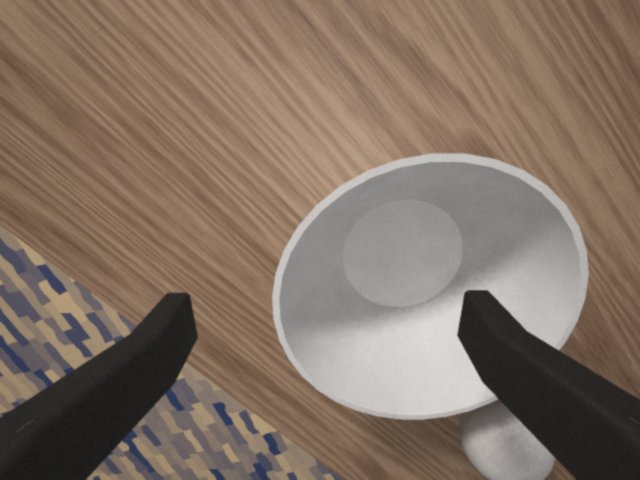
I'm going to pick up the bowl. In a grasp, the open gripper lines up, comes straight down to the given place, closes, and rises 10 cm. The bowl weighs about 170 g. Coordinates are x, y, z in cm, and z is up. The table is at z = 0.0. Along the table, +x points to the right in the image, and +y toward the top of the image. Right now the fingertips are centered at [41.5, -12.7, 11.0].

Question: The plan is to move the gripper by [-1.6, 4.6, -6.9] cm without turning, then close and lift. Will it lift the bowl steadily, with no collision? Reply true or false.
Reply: false

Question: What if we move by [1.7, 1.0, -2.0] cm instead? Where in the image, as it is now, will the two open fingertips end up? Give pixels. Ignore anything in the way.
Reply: [249, 267] and [489, 264]

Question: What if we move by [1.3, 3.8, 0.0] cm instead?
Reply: [218, 220] and [521, 216]

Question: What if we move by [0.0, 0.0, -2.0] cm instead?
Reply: [210, 288] and [443, 286]

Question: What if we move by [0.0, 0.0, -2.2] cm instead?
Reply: [211, 286] and [441, 284]
